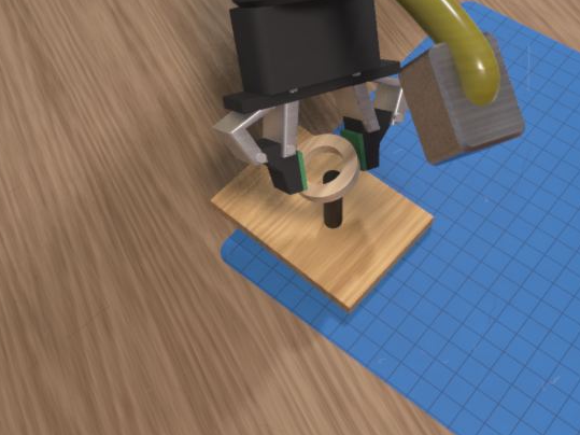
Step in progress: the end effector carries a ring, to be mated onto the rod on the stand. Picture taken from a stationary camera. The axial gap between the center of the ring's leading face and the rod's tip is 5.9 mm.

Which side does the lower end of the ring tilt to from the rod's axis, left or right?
Right
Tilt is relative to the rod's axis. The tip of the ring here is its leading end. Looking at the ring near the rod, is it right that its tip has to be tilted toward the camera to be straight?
Yes
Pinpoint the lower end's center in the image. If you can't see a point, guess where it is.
(325, 171)
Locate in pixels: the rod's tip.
(332, 178)
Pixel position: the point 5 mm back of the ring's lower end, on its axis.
(323, 166)
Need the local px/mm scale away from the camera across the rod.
1.6
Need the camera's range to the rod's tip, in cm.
36.6 cm
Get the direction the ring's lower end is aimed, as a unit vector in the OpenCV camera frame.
[0.28, 0.38, 0.88]
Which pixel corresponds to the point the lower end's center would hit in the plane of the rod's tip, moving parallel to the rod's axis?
(325, 178)
